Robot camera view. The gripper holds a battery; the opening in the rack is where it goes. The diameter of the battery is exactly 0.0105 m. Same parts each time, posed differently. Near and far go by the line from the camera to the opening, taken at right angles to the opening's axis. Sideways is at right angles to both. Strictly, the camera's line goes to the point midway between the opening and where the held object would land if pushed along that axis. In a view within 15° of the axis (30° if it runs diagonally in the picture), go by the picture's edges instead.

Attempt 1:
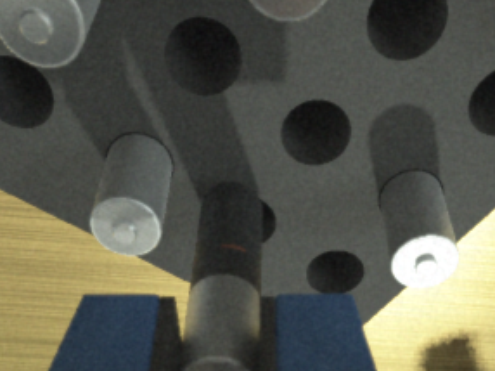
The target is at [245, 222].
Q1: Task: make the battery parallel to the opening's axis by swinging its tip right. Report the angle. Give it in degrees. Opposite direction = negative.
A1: 0
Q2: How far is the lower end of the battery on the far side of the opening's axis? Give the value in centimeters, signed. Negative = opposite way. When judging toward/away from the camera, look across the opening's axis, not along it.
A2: -0.4

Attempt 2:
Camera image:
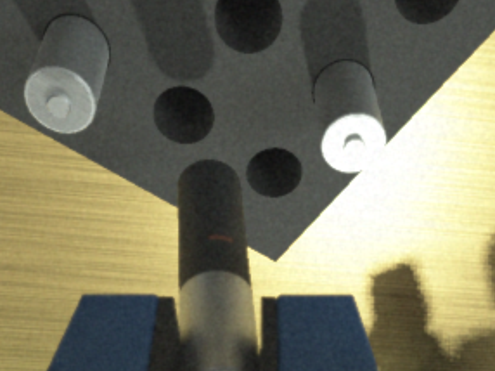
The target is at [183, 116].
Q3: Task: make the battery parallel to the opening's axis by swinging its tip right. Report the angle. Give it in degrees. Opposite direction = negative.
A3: 4
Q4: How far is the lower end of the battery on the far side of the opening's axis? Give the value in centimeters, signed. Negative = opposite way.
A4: 0.1

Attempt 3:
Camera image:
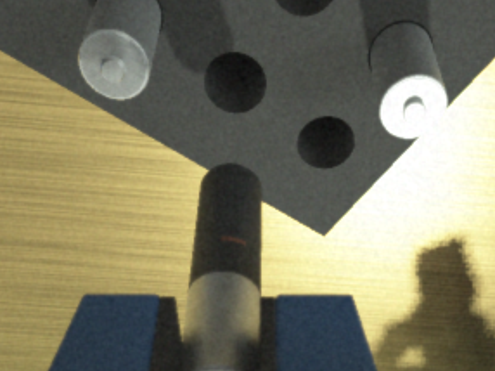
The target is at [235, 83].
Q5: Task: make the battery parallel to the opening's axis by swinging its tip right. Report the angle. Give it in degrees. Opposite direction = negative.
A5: 0
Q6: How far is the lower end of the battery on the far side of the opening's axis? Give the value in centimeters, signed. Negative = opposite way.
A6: 0.7

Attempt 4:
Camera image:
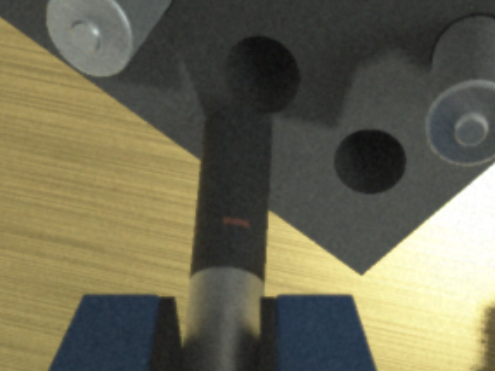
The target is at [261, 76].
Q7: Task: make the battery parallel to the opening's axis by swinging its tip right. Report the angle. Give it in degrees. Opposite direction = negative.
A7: 16
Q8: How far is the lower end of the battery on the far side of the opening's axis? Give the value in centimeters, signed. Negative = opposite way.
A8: 0.8

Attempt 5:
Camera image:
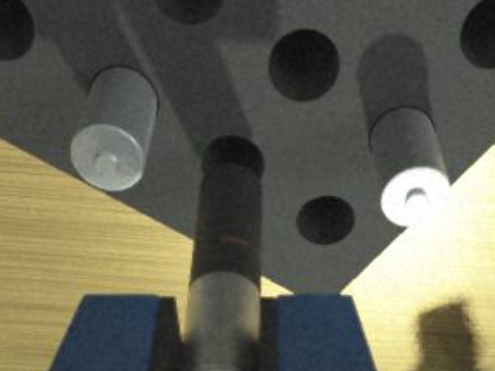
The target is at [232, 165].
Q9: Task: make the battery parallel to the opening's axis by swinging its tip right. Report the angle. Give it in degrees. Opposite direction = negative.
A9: 0
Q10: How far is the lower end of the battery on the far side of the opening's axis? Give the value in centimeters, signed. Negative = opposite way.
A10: 0.0

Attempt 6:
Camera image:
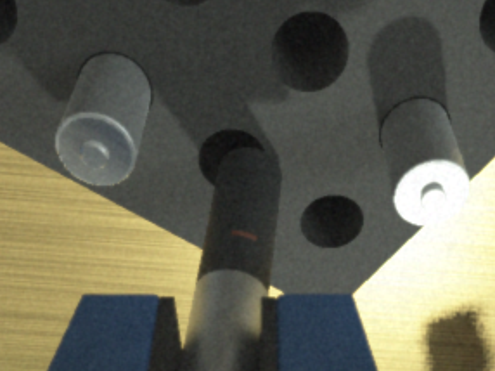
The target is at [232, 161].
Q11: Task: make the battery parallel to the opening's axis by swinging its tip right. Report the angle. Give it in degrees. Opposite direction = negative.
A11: -4
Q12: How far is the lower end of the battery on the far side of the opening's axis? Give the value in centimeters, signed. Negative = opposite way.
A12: 0.1

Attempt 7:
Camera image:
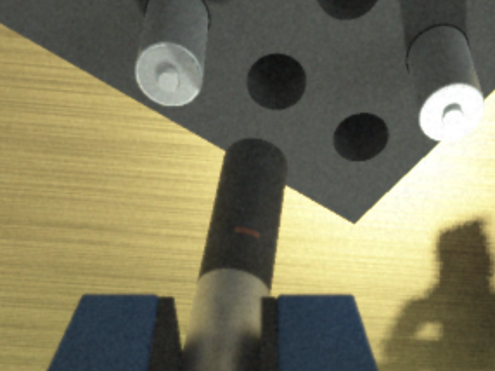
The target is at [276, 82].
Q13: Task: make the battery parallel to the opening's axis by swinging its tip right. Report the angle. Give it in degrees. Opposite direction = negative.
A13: -6
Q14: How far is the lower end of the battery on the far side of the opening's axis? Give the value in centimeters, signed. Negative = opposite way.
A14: -0.2

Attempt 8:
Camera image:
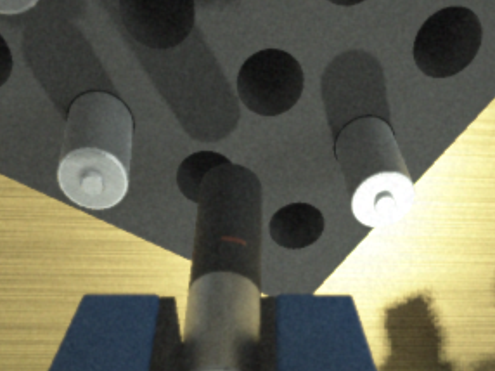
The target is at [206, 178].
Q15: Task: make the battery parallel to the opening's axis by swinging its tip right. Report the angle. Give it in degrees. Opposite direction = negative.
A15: -5
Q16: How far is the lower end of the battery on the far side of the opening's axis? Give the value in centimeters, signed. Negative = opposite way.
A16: -0.5
